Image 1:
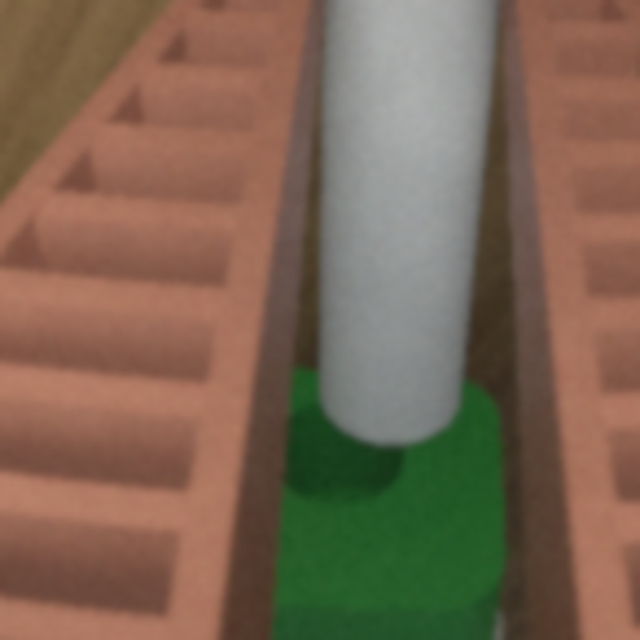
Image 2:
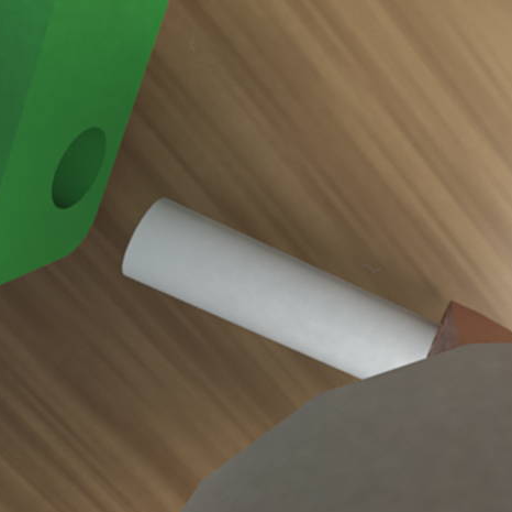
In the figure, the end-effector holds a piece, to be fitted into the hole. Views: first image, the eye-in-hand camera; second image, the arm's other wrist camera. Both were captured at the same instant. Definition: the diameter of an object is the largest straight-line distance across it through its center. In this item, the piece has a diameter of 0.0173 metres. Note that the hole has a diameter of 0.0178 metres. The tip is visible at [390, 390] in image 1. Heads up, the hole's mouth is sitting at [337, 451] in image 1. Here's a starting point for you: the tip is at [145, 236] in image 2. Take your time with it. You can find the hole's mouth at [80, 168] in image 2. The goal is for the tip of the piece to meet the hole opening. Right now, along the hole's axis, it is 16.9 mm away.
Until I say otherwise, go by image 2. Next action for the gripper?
Swing the piece's rear end 3° closer to the camera, pivoting on its tip. Shift the piece 0.0071 m up in the image and 0.0006 m closer to the camera. Then push it straight in.
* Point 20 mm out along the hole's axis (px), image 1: [334, 361]
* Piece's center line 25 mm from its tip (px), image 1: [397, 251]
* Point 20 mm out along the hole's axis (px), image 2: [175, 210]
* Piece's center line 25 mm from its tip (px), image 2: [262, 288]
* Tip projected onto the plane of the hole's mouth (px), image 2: [64, 200]
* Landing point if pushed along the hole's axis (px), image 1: [389, 464]
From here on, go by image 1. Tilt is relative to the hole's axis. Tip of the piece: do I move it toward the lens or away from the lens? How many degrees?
Away from the lens, 2°
